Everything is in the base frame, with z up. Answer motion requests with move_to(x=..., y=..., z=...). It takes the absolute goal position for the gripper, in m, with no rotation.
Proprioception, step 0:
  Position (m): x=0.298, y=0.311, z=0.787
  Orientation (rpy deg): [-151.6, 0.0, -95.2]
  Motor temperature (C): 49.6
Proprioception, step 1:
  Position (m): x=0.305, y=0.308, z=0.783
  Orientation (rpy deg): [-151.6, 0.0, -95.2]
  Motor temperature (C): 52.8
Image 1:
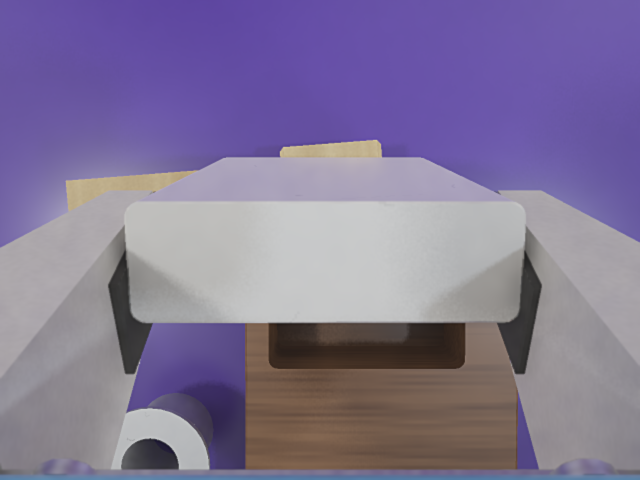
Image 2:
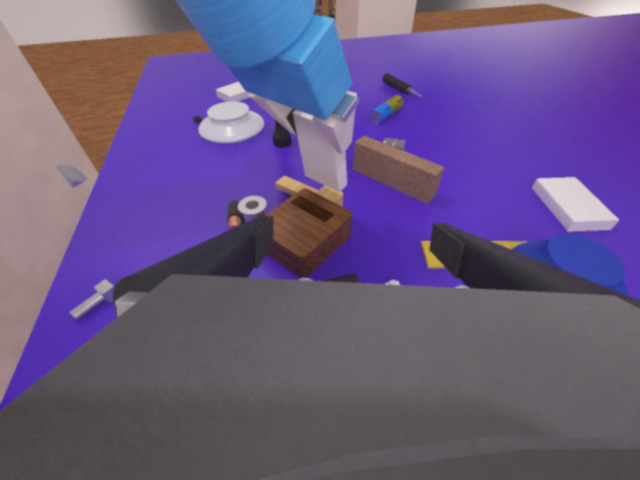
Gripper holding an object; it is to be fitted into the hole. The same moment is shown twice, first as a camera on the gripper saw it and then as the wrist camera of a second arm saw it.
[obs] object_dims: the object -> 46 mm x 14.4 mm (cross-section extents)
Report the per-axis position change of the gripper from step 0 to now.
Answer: x=0.007, y=-0.003, z=-0.004
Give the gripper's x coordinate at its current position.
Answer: 0.305 m
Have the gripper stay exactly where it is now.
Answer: move_to(x=0.305, y=0.308, z=0.783)
